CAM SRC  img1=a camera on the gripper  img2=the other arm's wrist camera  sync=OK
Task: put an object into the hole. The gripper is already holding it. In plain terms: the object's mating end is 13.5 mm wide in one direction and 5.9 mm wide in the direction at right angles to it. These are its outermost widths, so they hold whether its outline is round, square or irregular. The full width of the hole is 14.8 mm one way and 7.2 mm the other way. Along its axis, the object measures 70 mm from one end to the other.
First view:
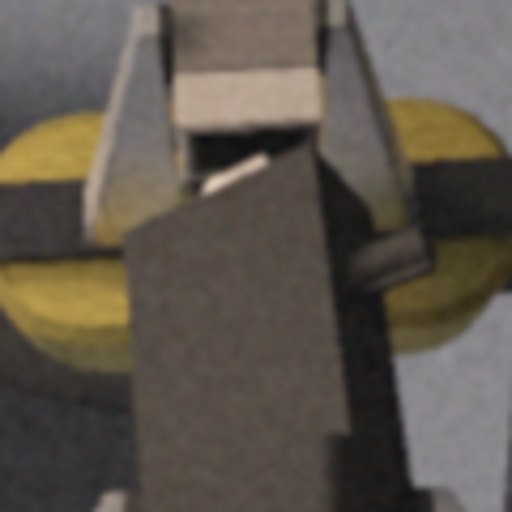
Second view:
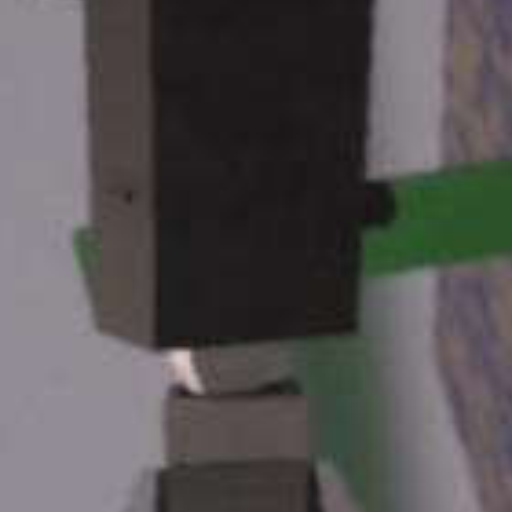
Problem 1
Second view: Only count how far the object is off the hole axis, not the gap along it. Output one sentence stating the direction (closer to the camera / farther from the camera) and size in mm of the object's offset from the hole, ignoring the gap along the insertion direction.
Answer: The object is 3.7 mm closer to the camera.

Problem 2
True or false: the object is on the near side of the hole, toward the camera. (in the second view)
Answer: True

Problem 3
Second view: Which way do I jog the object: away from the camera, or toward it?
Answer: away

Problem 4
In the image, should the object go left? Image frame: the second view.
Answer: No

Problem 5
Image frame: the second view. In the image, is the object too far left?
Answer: Yes

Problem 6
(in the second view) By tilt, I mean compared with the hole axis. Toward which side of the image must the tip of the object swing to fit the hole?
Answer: Right

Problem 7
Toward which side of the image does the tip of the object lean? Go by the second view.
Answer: Left
